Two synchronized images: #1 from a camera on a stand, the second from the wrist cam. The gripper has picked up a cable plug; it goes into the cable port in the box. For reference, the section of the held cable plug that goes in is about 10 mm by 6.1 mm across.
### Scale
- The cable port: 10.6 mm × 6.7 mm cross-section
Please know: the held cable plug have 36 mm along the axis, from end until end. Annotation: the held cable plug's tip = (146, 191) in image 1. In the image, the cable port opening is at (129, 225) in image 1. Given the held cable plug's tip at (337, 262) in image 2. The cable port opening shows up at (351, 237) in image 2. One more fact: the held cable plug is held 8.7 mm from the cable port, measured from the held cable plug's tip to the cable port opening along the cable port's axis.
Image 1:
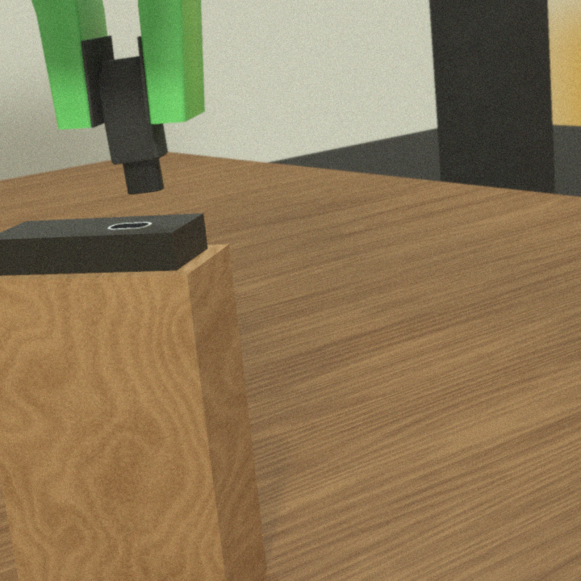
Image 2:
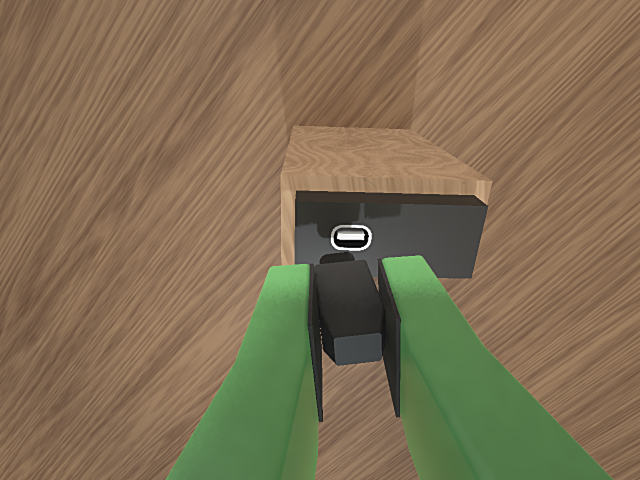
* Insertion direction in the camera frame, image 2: [-0.03, -0.42, 0.91]

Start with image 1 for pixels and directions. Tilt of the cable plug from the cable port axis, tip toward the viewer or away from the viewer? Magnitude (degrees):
1° toward
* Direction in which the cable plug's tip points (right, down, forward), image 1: [0.14, 0.96, 0.24]
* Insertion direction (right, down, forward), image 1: [0.10, 0.96, 0.26]

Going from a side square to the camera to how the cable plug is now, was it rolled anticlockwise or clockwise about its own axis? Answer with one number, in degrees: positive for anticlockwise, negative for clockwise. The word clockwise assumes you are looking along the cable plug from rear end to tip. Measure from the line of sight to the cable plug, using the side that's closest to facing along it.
-18
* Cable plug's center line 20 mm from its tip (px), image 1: (133, 119)

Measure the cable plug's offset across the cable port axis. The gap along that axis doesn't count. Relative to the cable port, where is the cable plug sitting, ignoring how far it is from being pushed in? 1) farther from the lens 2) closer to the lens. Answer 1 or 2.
1

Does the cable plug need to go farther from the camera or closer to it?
Closer to the camera, by 1 mm.
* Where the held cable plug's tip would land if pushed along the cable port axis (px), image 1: (150, 222)
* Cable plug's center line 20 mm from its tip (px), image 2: (346, 302)
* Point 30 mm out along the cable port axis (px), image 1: (114, 117)

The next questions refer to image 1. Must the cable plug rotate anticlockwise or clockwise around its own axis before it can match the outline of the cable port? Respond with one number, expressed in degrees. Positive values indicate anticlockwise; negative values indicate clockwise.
-7
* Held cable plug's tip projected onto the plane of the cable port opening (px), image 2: (335, 248)
